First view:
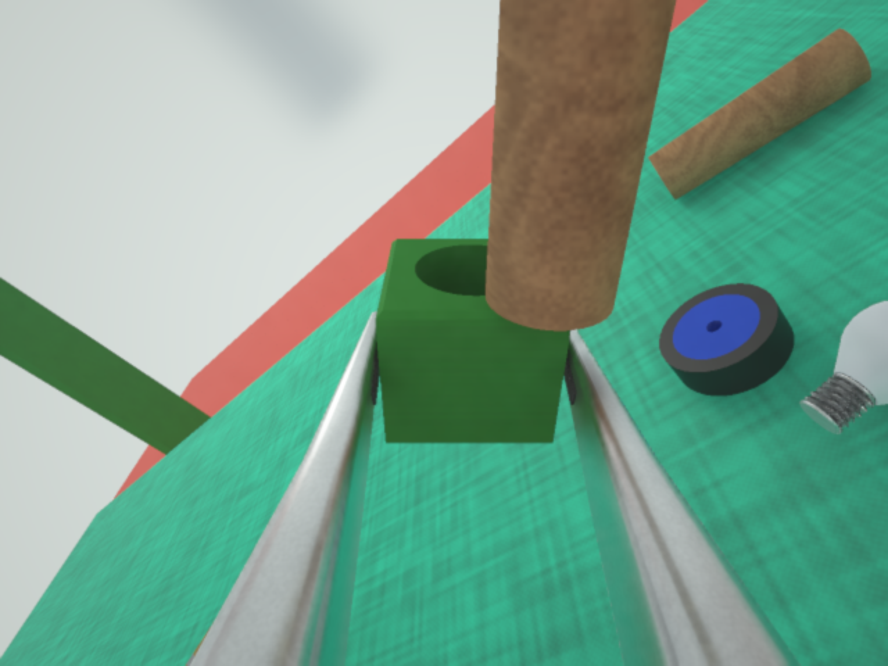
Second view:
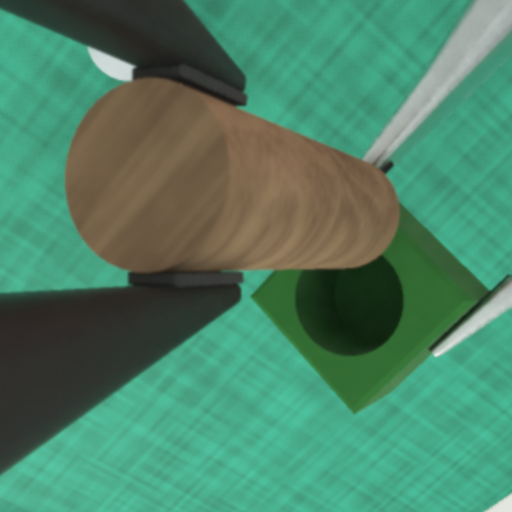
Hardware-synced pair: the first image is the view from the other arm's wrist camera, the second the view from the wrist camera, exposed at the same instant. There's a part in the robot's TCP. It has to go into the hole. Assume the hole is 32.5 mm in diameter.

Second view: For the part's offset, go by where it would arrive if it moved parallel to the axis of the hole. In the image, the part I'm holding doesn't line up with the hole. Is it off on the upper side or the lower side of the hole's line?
upper
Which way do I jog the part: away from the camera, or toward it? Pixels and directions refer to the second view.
toward
